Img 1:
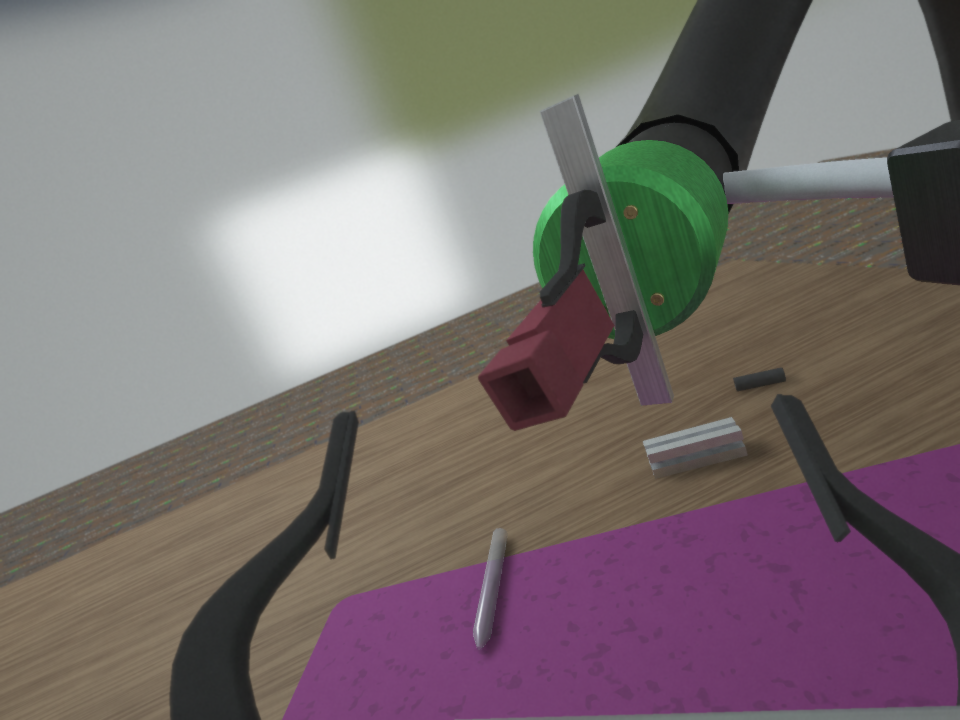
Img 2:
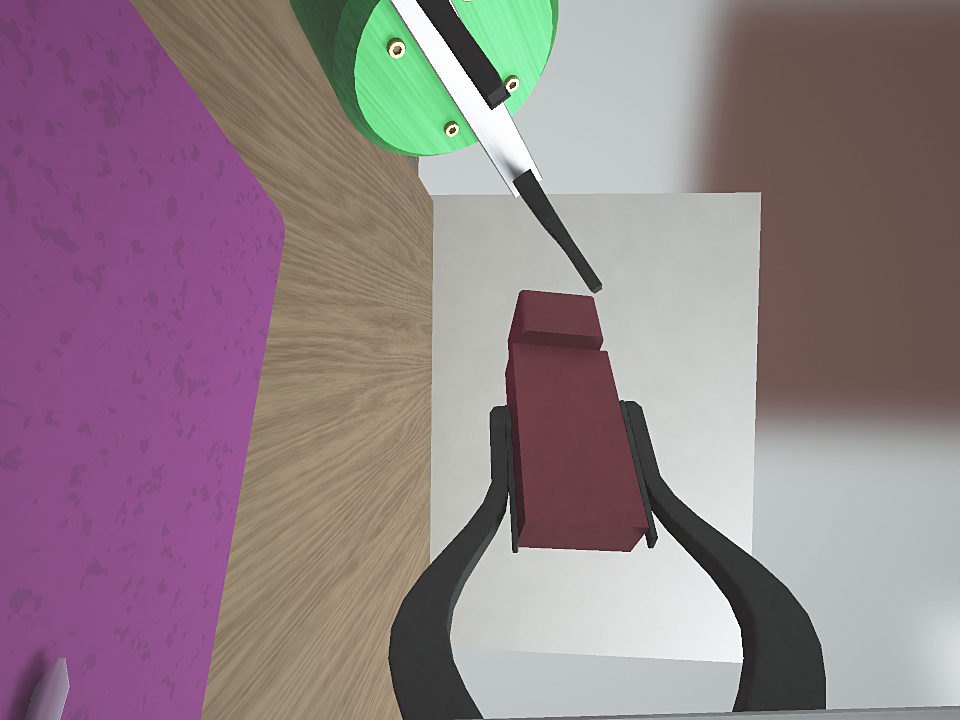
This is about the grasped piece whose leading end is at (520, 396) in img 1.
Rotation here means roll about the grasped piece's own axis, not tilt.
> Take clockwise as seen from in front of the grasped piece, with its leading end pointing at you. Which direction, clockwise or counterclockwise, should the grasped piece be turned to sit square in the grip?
clockwise

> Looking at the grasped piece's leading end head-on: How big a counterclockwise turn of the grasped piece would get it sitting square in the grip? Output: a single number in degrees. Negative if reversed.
-10
